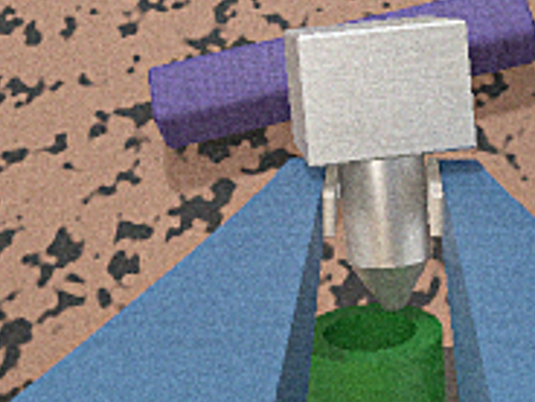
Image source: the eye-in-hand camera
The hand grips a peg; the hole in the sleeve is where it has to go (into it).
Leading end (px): [394, 306]
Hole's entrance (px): [370, 331]
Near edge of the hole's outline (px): [370, 350]
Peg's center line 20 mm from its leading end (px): [382, 178]
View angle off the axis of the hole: 67°
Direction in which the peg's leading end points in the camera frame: [0.09, 0.99, 0.05]
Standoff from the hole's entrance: 0.3 mm
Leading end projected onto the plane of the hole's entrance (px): [394, 308]
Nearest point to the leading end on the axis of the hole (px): [369, 329]
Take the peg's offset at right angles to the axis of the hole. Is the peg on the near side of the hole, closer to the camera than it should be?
No
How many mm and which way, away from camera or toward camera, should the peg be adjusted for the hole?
8.0 mm toward the camera.
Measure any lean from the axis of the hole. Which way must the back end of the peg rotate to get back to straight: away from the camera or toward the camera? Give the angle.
Toward the camera, 4°
